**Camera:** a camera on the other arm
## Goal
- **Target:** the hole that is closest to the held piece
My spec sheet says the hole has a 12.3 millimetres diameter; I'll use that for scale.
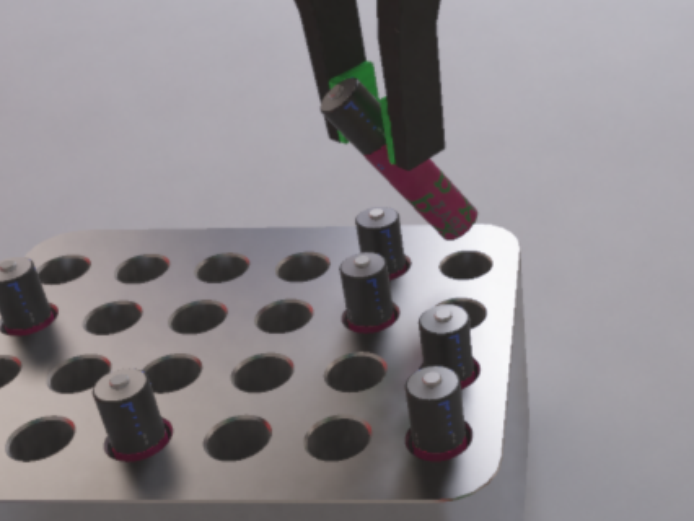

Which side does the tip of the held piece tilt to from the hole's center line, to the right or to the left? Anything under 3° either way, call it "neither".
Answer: Right

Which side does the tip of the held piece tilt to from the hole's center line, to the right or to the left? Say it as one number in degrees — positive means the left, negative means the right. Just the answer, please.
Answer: -32

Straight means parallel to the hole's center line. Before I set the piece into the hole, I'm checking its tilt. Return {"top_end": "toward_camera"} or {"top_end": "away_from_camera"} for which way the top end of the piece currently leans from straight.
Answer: {"top_end": "toward_camera"}

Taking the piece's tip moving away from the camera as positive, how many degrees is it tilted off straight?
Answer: 6°

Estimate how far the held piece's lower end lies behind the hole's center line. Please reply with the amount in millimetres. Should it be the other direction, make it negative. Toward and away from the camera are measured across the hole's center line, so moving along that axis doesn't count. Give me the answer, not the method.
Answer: -0.5
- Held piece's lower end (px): (460, 224)
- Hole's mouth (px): (466, 264)
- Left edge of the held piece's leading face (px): (443, 235)
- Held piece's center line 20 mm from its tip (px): (408, 169)
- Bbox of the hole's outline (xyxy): [440, 251, 491, 279]
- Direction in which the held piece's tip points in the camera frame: [0.55, 0.59, 0.59]
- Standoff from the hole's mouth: 11.8 mm
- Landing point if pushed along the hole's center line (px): (464, 266)
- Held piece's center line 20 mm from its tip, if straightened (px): (453, 149)
